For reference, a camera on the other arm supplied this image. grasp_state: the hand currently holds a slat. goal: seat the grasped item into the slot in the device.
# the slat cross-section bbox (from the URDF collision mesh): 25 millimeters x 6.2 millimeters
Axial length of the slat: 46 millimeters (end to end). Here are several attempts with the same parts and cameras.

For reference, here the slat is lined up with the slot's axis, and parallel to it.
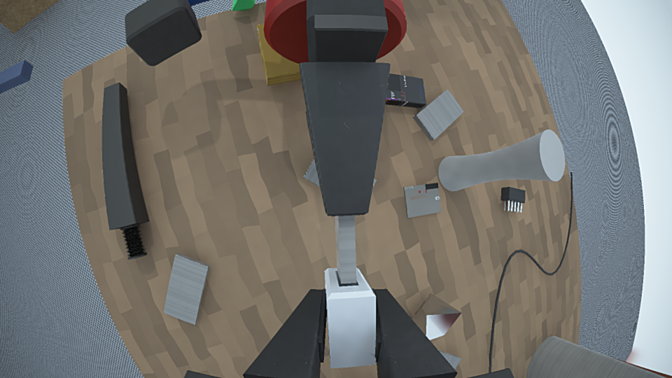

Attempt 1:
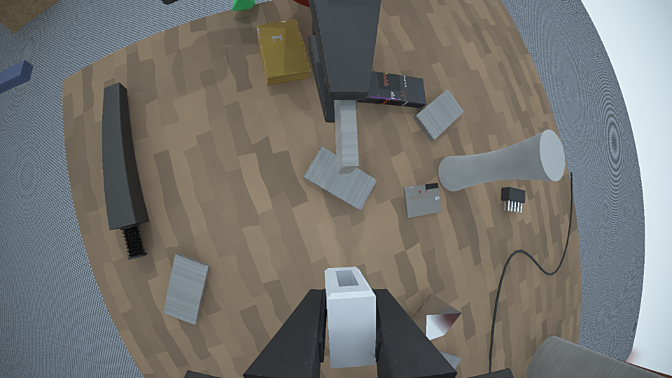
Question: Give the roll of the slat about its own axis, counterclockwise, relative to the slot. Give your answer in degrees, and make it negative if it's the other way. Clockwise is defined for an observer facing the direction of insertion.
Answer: 2

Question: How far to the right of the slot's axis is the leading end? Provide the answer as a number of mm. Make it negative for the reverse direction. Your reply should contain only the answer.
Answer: 2.1

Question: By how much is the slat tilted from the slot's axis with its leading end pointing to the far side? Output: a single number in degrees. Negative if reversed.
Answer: 0

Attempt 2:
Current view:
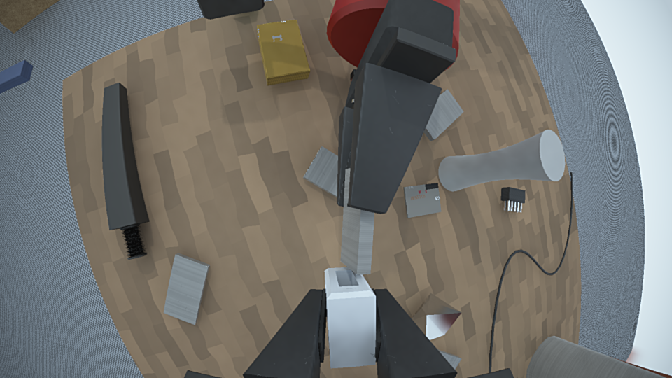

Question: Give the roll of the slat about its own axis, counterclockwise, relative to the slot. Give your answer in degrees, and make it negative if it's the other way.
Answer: 12

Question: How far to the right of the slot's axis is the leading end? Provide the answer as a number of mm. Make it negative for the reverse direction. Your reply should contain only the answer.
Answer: 3.9

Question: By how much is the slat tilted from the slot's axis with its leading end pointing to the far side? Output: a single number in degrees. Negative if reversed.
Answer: 1
